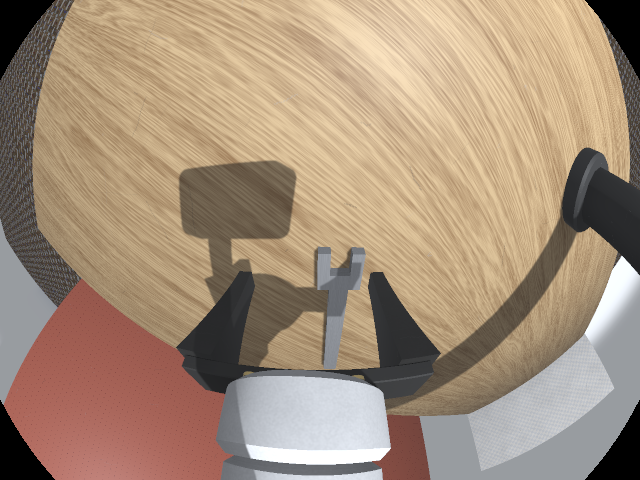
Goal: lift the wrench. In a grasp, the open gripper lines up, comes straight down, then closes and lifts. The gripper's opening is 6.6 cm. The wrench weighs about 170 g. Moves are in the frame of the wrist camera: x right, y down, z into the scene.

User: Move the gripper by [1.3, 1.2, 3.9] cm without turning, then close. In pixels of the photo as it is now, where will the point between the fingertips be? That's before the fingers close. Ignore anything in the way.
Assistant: [330, 286]

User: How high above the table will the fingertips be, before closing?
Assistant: 0.4 cm

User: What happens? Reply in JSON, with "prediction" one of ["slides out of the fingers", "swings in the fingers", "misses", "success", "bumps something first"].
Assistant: {"prediction": "success"}
